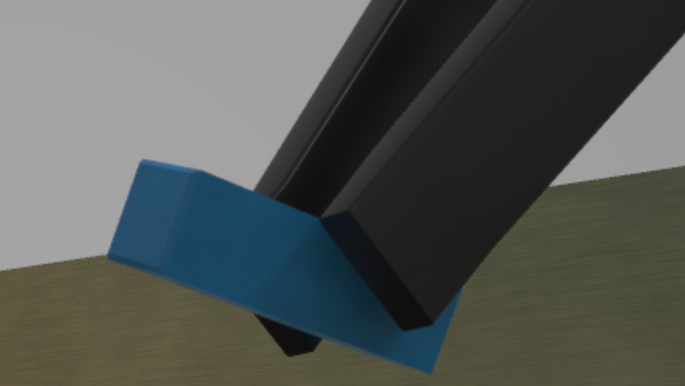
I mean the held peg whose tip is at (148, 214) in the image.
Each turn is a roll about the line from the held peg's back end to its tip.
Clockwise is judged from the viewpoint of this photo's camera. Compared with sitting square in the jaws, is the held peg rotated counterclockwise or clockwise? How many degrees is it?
Clockwise, 20.5°
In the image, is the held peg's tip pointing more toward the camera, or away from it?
Toward
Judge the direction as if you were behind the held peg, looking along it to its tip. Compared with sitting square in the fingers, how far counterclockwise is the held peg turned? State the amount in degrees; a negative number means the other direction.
20.5
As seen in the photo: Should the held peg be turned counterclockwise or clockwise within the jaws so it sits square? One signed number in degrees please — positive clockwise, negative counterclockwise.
-20.5
